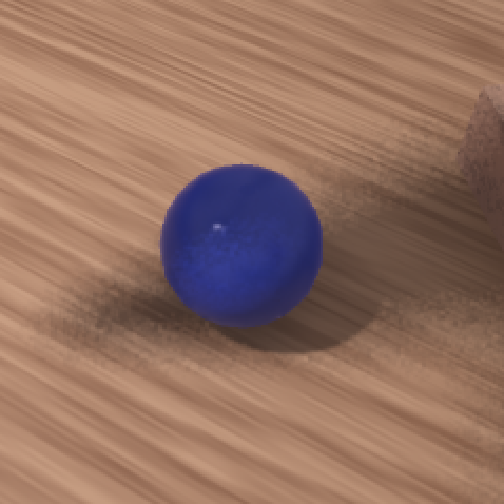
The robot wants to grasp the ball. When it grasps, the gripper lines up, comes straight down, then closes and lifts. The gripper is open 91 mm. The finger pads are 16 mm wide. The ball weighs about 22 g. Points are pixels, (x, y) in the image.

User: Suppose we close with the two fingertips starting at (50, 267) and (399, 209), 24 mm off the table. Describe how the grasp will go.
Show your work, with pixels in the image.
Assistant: Way in: clear.
The fingers overlap it by 17 mm from their tips.
Width at the pads: 39 mm
Once gripped, the pads press on it about 10° from head-on.
Weight: about 22 g
Center of mass: (241, 245), 1 mm horizontally from the middle of where it's gripped
The pads can hold that.
Answer: It's held firmly, and lifts cleanly.
